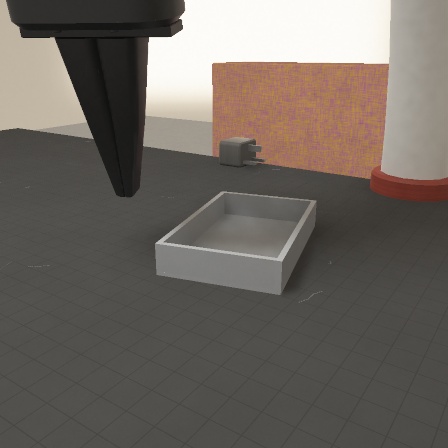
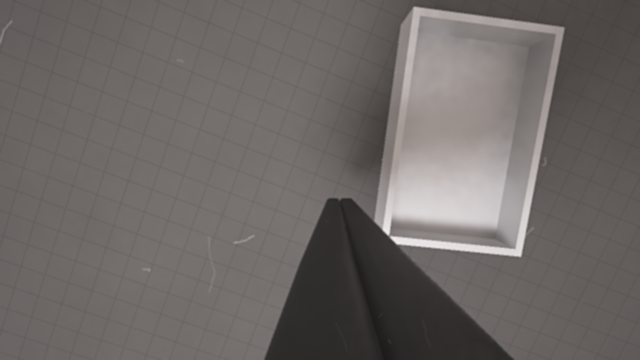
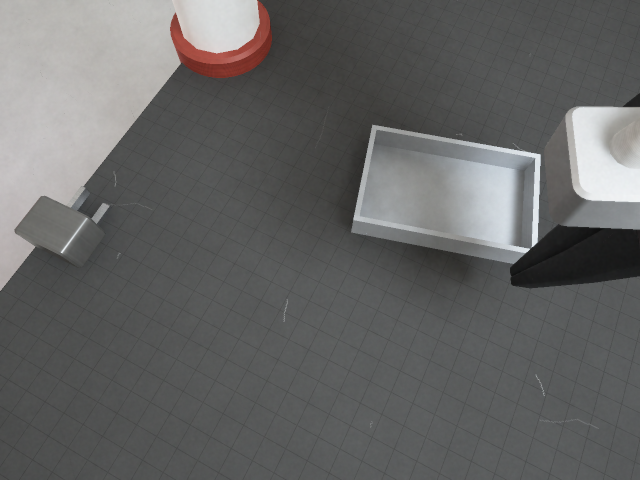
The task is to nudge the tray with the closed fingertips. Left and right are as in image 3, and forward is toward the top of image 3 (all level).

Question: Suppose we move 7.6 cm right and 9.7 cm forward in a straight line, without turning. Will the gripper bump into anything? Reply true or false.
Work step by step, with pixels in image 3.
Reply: Path of the gripper's tip: [519, 278] to [602, 149]
Height above the table: 4.9 cm to 4.9 cm
Nothing is in the way.
Answer: false
